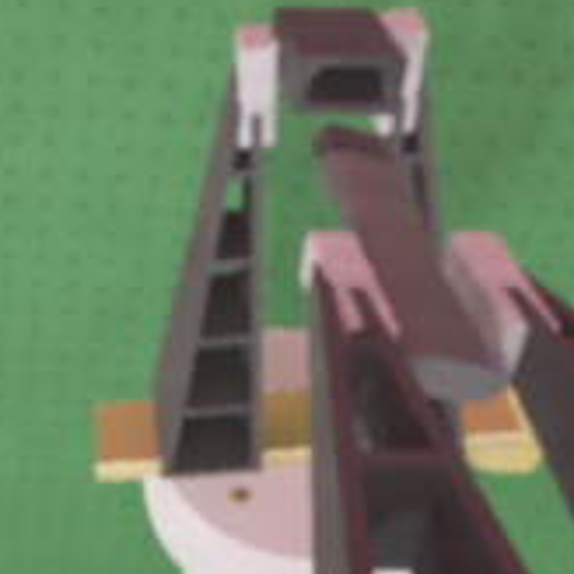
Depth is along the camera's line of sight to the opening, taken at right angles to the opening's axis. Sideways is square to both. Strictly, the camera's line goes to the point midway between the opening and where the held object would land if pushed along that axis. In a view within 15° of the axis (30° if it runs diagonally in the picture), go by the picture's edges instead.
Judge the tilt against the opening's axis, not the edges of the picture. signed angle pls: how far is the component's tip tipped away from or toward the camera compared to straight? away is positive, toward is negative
-9°
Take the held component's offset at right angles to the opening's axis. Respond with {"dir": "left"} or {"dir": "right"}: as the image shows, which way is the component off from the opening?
{"dir": "left"}
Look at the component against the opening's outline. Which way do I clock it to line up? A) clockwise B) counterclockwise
B
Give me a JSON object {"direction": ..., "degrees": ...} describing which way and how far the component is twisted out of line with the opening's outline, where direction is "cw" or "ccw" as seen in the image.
{"direction": "cw", "degrees": 17}
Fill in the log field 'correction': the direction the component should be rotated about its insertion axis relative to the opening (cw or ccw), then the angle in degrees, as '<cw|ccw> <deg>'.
ccw 17
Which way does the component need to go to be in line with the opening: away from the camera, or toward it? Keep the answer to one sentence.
It needs to go toward the camera.
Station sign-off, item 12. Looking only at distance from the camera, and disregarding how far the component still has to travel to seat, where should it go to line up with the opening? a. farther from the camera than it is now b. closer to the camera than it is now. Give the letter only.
b
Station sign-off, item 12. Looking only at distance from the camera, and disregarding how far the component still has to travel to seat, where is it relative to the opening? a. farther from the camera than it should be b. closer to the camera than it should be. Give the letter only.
a
